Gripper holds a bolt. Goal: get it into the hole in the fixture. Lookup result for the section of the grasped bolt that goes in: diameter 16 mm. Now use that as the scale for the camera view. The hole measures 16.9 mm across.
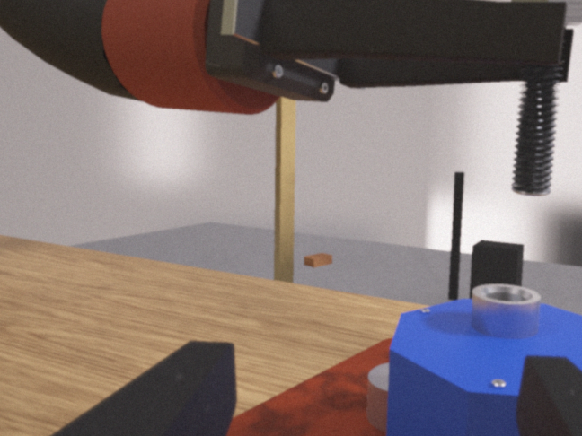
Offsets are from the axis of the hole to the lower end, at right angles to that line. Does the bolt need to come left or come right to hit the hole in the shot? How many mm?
Left, 7 mm

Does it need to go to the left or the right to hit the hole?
left

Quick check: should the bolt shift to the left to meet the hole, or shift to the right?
It should shift to the left.

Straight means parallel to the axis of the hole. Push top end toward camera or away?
away

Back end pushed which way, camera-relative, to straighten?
Away from the camera.

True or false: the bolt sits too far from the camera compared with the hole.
True
